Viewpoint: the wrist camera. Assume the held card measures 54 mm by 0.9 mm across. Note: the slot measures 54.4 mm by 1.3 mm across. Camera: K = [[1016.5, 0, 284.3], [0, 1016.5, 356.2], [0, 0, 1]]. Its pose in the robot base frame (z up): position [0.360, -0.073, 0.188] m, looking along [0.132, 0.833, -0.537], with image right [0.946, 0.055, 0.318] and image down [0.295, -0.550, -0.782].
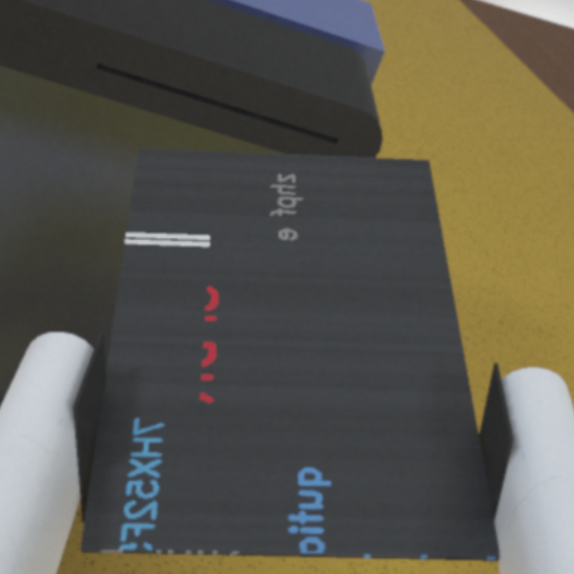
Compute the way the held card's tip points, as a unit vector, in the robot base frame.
[-0.14, 0.97, 0.20]
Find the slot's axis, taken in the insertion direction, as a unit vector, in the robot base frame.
[-0.07, 1.00, 0.00]
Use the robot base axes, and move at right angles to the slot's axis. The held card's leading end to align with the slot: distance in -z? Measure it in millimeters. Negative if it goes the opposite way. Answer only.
+7.9
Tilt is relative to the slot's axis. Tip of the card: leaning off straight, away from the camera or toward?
Toward
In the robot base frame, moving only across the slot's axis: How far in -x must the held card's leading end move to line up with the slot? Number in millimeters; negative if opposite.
+11.7
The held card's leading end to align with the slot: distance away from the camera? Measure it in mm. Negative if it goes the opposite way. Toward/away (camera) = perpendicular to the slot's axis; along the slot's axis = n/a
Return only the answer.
+4.5
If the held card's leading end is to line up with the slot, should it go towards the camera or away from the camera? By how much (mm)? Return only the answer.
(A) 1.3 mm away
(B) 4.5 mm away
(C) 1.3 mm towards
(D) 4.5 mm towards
B
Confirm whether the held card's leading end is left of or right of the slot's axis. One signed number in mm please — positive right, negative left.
+13.4
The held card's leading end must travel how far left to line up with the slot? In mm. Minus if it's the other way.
+13.4
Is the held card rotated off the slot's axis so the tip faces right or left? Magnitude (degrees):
Left, 1 degree
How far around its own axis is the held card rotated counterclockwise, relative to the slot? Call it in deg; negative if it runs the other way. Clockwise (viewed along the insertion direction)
+15
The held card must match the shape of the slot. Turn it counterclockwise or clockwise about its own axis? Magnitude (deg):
Clockwise, 15 degrees
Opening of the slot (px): (219, 104)
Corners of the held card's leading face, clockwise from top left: (146, 147), (421, 158), (421, 162), (146, 151)
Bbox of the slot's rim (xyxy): [100, 64, 333, 142]
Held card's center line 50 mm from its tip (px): (288, 351)
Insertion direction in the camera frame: [-0.01, -0.57, 0.82]
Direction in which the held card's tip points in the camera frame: [-0.01, -0.73, 0.68]
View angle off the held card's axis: 36 degrees
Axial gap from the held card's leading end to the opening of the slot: 35.9 mm
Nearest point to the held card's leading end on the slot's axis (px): (212, 174)
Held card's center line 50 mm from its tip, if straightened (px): (289, 295)
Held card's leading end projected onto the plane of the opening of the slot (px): (282, 87)
